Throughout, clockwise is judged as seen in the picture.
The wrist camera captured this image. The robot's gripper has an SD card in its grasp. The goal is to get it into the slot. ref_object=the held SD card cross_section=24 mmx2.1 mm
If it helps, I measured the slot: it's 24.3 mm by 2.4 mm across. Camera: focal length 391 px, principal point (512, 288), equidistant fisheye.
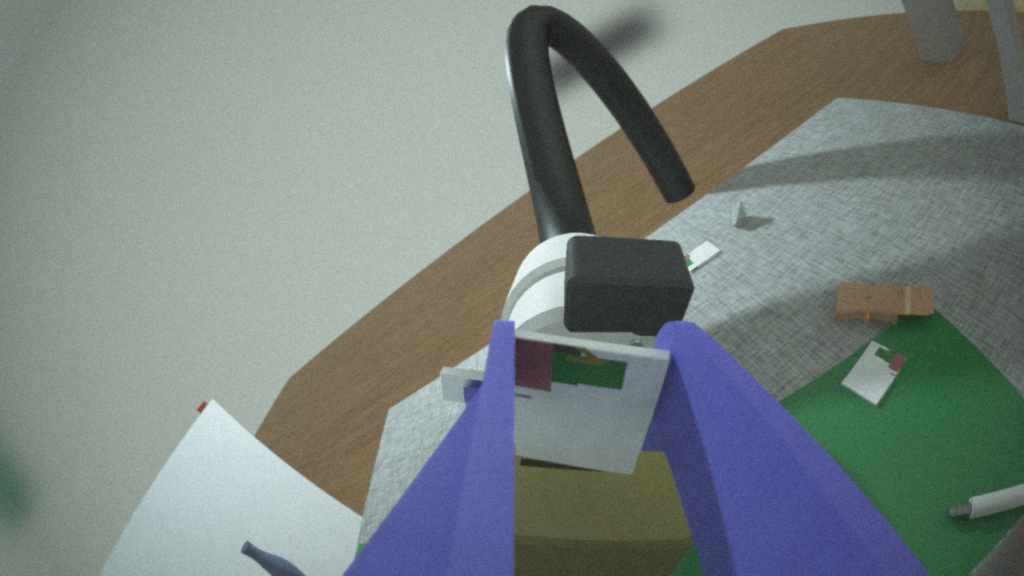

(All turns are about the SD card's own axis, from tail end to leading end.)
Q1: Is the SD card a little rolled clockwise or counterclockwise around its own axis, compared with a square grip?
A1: clockwise
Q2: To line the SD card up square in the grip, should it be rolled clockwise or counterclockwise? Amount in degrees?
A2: 15.6 degrees counterclockwise
